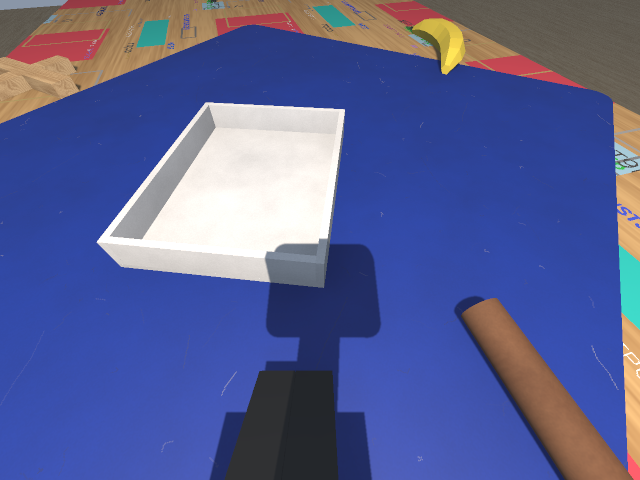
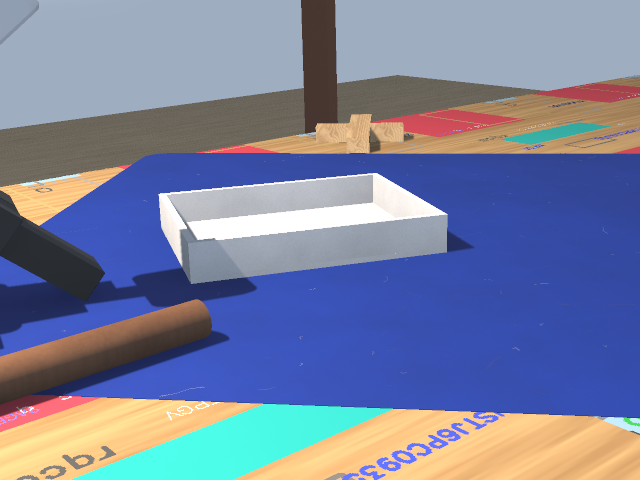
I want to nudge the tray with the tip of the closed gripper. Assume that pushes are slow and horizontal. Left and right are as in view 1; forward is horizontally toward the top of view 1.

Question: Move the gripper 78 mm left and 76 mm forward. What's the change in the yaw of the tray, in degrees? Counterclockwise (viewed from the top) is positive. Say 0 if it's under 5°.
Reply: -19

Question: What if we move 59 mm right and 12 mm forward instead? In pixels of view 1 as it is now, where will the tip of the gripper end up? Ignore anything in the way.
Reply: (443, 356)

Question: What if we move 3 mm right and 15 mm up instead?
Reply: (302, 379)
